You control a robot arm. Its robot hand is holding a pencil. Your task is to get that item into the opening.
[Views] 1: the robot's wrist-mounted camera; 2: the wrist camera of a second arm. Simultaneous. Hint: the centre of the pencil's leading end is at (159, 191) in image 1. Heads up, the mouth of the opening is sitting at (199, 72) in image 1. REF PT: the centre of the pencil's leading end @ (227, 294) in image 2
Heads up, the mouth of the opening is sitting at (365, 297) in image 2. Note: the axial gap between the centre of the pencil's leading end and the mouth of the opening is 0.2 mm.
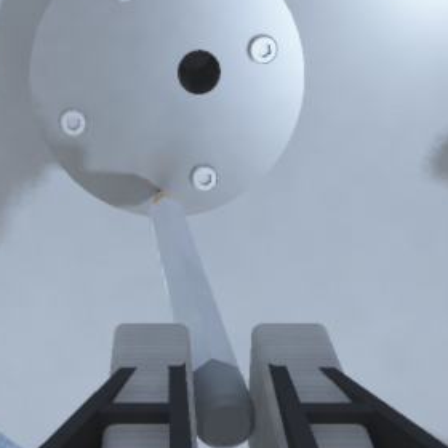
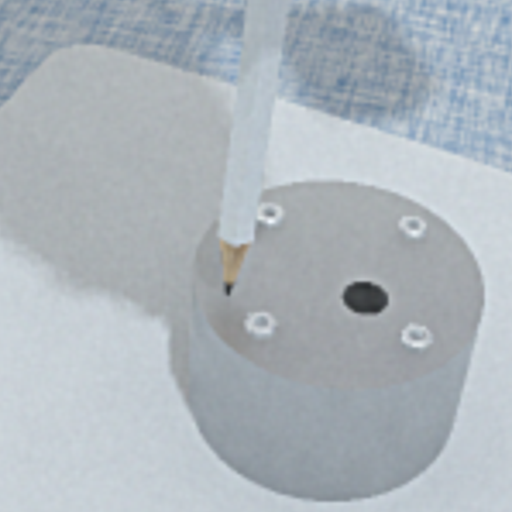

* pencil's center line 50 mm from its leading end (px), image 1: (181, 266)
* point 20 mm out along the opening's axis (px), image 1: (203, 89)
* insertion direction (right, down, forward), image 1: [0.00, -0.45, 0.89]
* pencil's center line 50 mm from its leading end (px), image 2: (254, 101)
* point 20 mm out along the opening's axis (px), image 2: (377, 223)
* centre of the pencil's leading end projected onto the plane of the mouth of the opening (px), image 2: (227, 294)
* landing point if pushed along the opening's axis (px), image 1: (159, 190)
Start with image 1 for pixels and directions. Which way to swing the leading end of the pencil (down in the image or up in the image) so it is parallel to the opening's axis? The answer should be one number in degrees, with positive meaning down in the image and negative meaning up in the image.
-1.4
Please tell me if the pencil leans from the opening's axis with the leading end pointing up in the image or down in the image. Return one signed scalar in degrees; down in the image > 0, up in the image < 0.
+1.4
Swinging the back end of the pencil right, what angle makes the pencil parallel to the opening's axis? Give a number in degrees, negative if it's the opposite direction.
-4.3
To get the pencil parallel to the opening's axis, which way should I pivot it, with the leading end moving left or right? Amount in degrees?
right, 4.3°
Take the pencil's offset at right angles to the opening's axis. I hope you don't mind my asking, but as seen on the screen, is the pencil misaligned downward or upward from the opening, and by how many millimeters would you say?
Downward, 25.7 mm
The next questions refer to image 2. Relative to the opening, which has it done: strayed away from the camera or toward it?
toward
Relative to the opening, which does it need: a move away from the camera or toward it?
away
